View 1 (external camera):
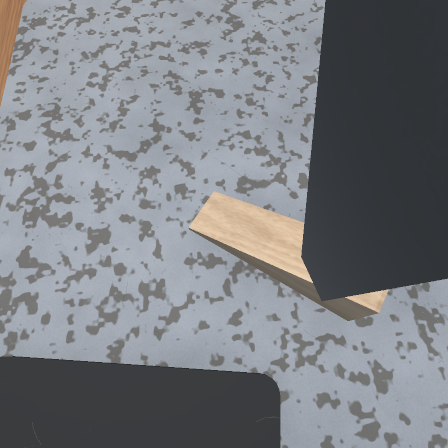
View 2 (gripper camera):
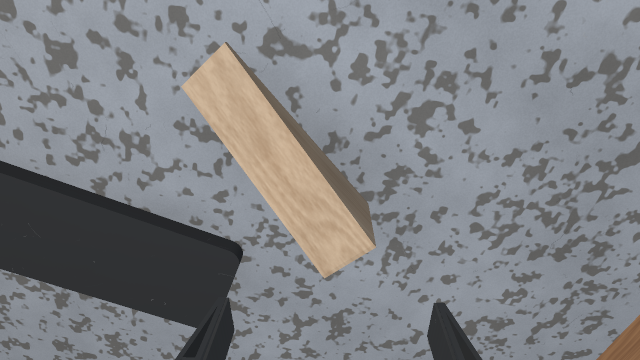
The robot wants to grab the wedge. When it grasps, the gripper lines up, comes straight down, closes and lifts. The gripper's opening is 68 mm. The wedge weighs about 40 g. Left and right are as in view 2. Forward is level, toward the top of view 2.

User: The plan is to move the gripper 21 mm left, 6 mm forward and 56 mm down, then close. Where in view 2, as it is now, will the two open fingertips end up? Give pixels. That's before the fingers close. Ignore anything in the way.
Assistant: (219, 212) and (358, 215)

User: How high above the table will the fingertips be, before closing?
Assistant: 21 mm

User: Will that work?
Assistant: No.
